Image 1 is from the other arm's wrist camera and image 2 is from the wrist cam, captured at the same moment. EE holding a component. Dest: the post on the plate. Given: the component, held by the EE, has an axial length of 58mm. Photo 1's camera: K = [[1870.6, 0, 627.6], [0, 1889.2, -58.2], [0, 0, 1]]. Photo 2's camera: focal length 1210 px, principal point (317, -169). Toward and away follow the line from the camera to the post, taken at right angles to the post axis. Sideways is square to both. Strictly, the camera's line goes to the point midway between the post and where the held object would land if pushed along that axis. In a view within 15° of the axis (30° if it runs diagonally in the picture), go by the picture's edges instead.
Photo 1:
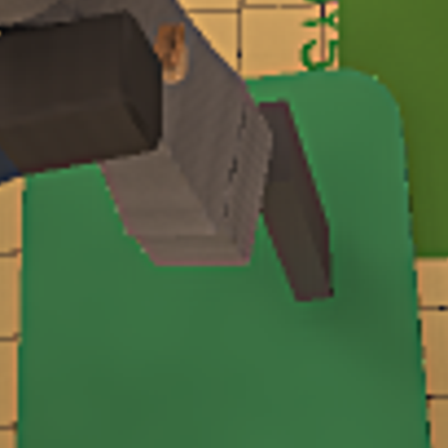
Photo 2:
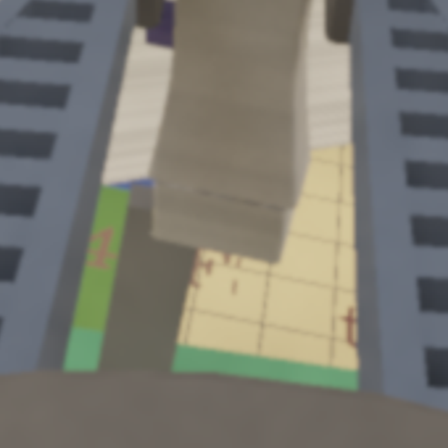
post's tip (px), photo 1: (268, 142)
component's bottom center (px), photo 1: (215, 199)
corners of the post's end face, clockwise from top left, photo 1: (246, 104), (287, 99), (291, 180), (249, 185)
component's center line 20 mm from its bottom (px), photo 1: (143, 85)
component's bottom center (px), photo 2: (225, 221)
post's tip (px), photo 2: (167, 200)
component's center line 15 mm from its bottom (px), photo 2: (235, 114)
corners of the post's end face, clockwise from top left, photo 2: (131, 183), (207, 195), (204, 218), (127, 206)
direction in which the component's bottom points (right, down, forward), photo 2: [-0.10, 0.88, 0.47]
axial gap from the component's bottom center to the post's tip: 2 mm
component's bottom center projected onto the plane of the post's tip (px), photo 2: (221, 238)
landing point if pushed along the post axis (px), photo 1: (219, 209)

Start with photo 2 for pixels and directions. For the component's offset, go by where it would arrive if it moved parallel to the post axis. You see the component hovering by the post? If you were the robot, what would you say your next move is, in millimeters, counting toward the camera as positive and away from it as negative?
-4 mm

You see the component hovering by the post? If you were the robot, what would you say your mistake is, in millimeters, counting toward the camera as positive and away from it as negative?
+4 mm

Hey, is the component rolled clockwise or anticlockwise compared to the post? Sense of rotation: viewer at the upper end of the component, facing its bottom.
clockwise

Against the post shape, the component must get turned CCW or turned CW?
CCW

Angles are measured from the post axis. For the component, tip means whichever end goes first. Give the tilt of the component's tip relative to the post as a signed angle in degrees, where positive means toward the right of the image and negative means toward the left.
+6°

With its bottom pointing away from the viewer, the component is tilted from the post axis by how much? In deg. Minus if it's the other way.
7

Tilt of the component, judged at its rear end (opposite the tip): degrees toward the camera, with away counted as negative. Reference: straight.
7°

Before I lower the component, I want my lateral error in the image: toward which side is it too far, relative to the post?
The right.

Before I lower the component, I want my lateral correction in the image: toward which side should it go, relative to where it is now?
The left.

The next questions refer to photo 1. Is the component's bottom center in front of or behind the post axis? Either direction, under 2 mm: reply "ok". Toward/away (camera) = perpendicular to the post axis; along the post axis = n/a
in front

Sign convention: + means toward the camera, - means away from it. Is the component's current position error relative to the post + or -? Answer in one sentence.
The error is +.
